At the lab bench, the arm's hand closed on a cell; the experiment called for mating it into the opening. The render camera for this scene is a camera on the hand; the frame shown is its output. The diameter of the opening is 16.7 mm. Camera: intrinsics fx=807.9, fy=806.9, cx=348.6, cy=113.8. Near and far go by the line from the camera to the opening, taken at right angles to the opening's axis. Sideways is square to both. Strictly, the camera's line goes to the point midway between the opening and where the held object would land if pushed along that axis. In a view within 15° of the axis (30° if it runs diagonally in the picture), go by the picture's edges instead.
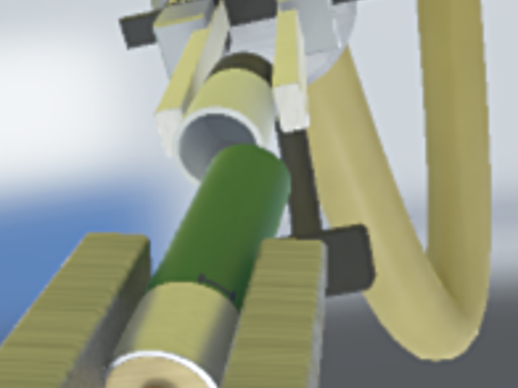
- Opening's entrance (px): (218, 150)
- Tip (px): (249, 179)
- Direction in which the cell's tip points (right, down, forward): [0.09, -0.43, 0.90]
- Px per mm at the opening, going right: 4.9
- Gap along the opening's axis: 0.0295 m
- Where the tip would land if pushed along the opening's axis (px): (269, 117)
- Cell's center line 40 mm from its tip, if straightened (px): (205, 319)
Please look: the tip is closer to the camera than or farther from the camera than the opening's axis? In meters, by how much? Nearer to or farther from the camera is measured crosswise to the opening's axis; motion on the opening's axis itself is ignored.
Closer, 0.0109 m
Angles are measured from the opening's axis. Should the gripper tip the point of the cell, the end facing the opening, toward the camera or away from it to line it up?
Away from it
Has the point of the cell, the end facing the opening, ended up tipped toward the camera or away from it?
Toward the camera
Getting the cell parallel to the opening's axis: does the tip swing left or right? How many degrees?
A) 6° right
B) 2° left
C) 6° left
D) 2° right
B
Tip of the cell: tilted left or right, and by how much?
Right by 2°
